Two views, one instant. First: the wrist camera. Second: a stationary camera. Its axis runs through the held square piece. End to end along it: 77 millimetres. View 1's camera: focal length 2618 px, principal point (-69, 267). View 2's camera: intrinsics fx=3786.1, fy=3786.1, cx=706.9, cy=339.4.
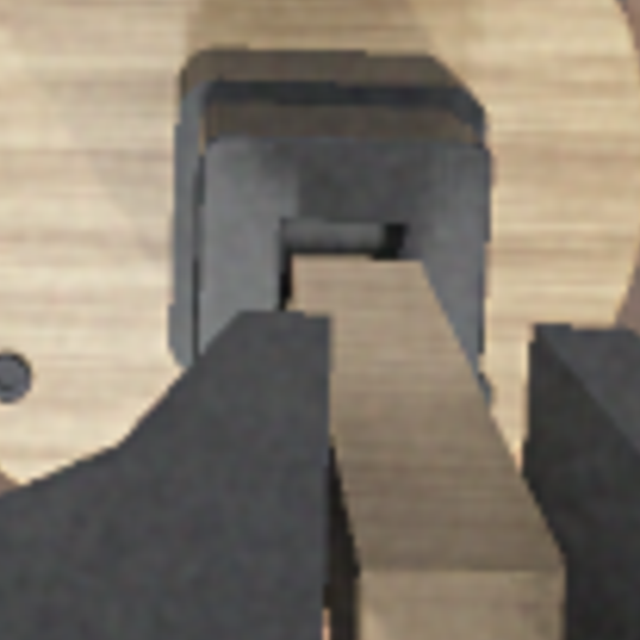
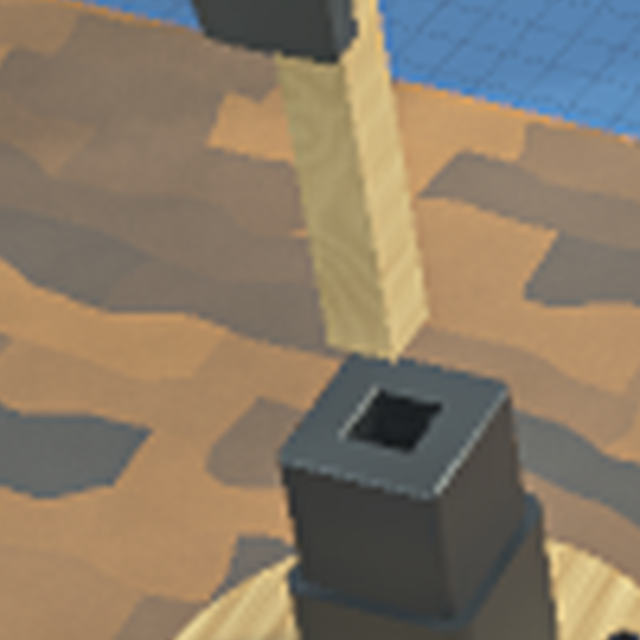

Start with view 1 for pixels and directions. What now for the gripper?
It's lined up and straight, so push it straight in.
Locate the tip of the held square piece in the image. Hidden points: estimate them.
(352, 319)
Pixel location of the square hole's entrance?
(340, 282)
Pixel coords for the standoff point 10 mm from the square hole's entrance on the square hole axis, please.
(348, 306)
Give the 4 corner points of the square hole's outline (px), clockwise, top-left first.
(283, 221), (403, 225), (398, 342), (278, 337)
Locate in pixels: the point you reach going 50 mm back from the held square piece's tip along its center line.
(408, 504)
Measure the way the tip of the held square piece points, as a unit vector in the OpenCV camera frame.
[0.10, -0.18, 0.98]
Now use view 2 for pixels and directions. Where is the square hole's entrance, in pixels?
(393, 418)
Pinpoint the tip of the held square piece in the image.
(378, 331)
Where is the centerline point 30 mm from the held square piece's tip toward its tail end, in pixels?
(345, 138)
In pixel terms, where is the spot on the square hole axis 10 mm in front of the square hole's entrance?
(383, 358)
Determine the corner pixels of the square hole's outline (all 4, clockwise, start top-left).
(377, 387), (443, 403), (409, 451), (343, 434)
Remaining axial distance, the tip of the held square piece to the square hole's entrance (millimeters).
14 mm
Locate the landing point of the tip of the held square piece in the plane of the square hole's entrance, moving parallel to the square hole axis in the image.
(393, 418)
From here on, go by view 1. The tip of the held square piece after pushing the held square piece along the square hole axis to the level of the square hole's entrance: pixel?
(341, 282)
